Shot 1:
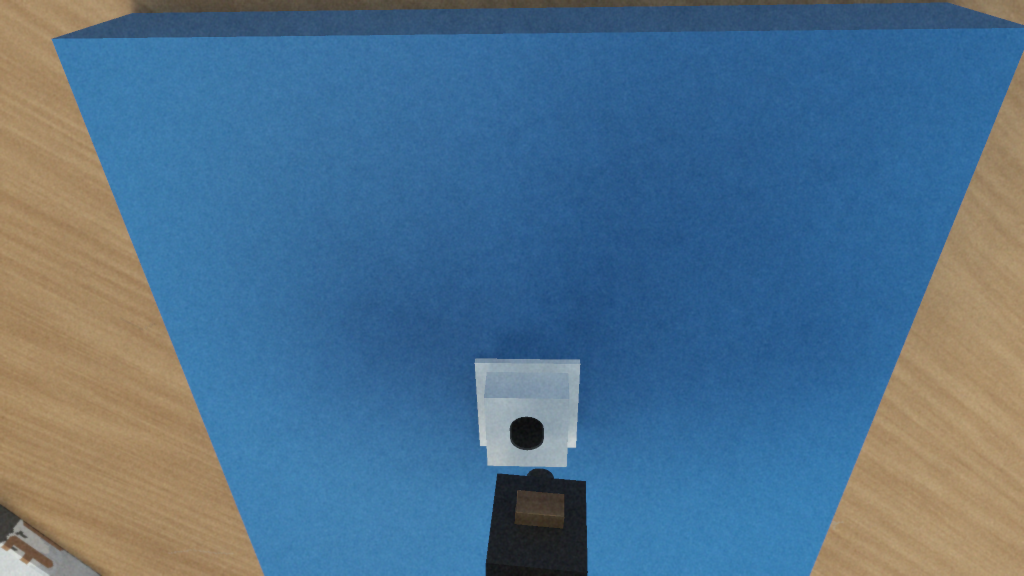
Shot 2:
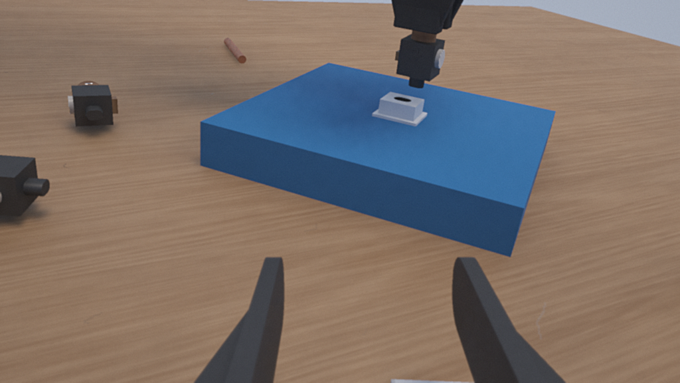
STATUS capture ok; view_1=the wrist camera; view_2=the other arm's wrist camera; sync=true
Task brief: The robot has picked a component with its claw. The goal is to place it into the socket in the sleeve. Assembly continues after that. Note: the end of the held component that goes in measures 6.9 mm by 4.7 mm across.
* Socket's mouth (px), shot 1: (526, 433)
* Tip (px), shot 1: (539, 481)
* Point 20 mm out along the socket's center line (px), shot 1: (523, 536)
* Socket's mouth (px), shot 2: (402, 99)
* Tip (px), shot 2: (415, 86)
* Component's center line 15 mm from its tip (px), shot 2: (421, 52)
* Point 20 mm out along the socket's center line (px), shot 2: (409, 54)
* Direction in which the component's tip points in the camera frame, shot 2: [-0.09, 0.88, 0.47]
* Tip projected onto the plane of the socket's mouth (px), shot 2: (413, 100)
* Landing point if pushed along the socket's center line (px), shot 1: (540, 452)
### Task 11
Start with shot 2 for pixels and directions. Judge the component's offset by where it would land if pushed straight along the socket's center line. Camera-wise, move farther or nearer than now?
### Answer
Nearer
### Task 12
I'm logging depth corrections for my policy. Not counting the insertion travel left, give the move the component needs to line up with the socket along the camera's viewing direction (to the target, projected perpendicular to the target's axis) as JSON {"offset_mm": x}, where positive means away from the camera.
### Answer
{"offset_mm": -1.1}
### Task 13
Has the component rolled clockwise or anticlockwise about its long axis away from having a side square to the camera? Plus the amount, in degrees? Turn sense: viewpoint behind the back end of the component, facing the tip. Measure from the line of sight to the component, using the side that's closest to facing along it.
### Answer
Unclear from this view: somewhere between 36 degrees clockwise and 6 degrees clockwise. I'd look again from closer, or from another side.
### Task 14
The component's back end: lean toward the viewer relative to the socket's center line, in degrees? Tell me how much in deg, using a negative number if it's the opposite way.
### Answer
2
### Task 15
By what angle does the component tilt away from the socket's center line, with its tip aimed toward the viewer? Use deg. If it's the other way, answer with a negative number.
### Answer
-2
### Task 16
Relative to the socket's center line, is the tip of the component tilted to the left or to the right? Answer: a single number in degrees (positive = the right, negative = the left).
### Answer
1
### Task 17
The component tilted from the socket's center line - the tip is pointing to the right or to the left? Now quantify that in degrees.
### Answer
1 degree right
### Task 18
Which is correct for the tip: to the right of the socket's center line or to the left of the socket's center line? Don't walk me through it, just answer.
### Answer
Right
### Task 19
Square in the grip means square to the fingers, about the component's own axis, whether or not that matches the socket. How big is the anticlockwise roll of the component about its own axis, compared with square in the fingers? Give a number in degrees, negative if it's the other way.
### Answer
-3
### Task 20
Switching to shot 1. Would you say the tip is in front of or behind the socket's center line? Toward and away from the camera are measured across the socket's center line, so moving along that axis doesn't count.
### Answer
Behind
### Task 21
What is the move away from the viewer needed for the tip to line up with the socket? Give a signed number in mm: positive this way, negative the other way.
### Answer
-4.5
